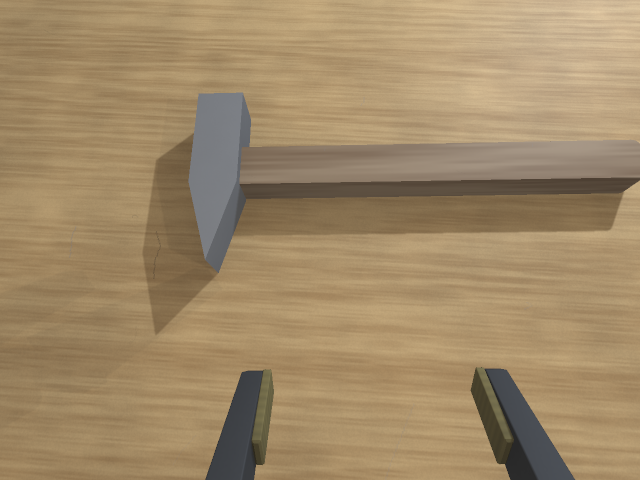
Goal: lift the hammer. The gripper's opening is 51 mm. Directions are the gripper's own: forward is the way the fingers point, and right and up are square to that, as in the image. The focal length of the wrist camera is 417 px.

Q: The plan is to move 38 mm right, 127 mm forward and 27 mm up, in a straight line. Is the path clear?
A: Yes
